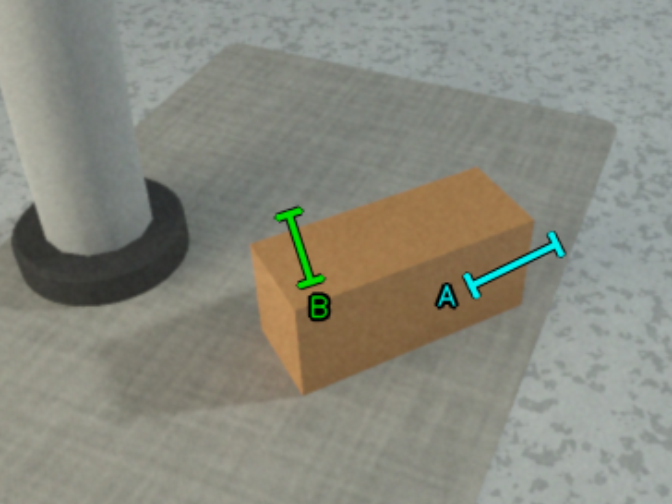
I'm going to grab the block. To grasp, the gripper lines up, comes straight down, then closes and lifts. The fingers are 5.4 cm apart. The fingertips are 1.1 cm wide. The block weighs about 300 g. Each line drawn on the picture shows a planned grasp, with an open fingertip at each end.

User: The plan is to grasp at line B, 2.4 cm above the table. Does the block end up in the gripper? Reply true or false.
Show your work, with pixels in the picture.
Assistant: Open fingertips: (288, 214) and (310, 281)
Way in: a finger hits the block at (295, 234).
Answer: false
